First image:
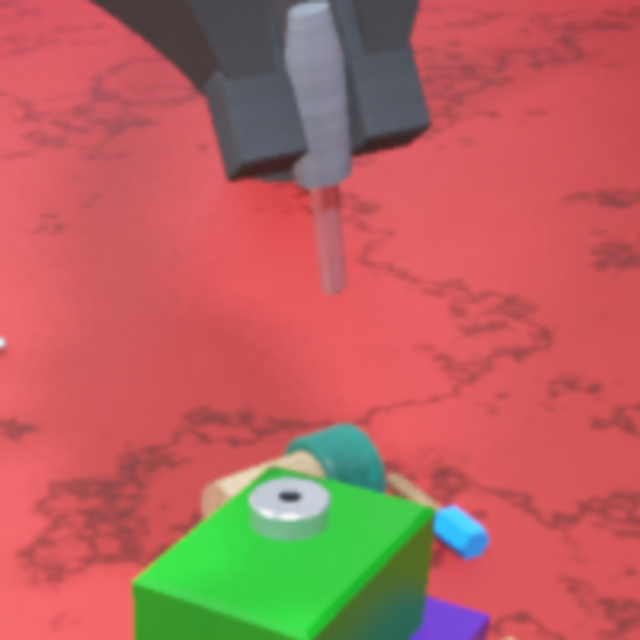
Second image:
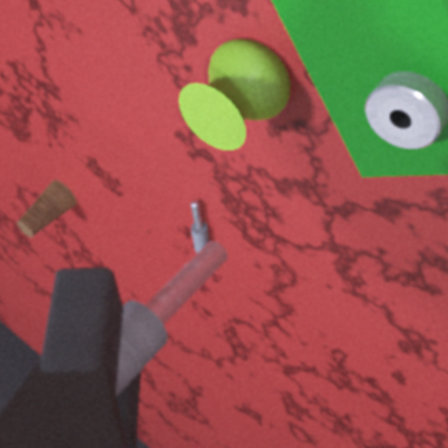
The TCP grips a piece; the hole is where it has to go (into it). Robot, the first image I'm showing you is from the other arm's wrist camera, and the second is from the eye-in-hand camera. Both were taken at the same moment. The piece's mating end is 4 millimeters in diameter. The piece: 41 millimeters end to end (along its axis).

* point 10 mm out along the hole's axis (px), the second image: (375, 152)
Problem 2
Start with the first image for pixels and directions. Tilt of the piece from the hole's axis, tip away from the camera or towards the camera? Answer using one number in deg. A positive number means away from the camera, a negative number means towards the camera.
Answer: 5
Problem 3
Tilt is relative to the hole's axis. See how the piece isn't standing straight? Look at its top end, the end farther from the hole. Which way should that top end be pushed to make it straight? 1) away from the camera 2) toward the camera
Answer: 1
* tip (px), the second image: (219, 249)
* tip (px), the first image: (334, 290)
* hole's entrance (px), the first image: (290, 496)
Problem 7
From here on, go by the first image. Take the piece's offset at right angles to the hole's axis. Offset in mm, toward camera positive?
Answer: 9.2 mm
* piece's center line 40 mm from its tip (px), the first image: (309, 17)
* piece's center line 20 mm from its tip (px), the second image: (136, 332)
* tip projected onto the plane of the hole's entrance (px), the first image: (319, 524)
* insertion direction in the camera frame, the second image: [0.61, -0.62, 0.49]
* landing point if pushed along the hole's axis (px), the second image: (346, 98)
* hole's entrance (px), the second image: (400, 119)
